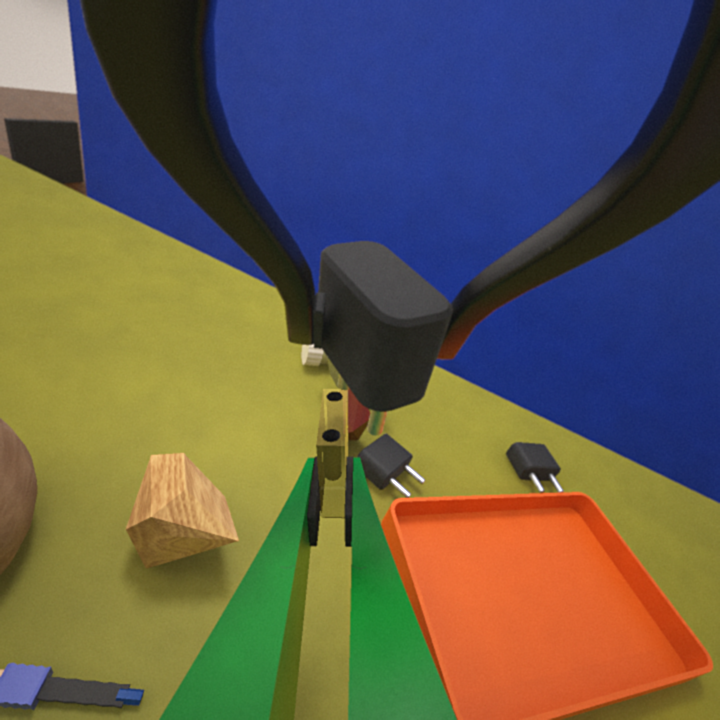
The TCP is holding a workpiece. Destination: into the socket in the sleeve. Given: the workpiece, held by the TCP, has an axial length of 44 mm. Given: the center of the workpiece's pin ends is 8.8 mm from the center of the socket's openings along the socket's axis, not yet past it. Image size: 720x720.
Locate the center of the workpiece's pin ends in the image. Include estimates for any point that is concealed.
(358, 407)

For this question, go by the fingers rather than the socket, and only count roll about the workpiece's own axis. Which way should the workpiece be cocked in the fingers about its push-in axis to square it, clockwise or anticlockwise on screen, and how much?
clockwise, 29°

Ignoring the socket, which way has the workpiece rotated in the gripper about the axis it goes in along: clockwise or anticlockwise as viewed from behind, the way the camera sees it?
anticlockwise

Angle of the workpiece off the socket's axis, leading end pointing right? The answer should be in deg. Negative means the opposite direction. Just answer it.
-7

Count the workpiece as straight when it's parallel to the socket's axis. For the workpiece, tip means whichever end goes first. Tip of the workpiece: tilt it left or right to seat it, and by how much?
Right by 7°

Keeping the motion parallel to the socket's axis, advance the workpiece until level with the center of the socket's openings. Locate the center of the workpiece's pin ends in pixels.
(358, 429)

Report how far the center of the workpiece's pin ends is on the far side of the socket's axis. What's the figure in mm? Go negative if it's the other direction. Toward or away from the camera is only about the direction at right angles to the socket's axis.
-7.0

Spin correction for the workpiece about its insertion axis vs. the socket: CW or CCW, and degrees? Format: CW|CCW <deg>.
CW 29

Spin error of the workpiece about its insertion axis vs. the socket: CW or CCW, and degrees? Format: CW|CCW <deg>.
CCW 29

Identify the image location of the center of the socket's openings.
(333, 414)

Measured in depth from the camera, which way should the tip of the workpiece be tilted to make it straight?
Toward the camera

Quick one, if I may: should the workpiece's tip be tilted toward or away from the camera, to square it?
Toward

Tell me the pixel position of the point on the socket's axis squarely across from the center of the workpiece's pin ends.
(332, 393)

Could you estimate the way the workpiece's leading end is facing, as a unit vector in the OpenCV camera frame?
[-0.12, 0.74, 0.66]
